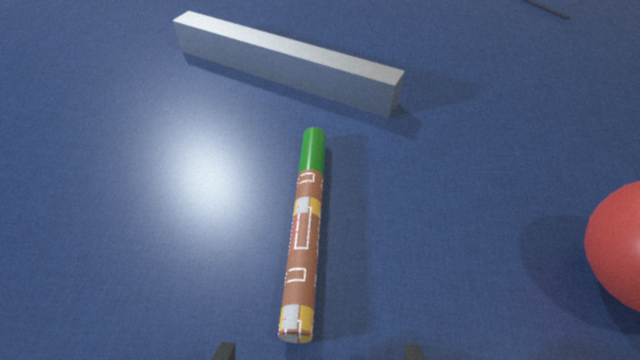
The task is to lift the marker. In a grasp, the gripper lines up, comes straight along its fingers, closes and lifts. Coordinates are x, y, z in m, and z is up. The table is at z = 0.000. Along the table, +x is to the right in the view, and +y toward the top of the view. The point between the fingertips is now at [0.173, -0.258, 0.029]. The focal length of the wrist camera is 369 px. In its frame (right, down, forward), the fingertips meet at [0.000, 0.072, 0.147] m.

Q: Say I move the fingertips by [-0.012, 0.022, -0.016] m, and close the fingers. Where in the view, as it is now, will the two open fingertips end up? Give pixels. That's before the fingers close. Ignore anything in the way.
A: [222, 318] and [365, 320]

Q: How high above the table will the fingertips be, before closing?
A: 0.013 m

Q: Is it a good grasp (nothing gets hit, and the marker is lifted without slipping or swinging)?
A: Yes.

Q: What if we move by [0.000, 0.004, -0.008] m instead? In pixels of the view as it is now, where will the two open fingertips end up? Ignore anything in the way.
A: [240, 354] and [399, 356]
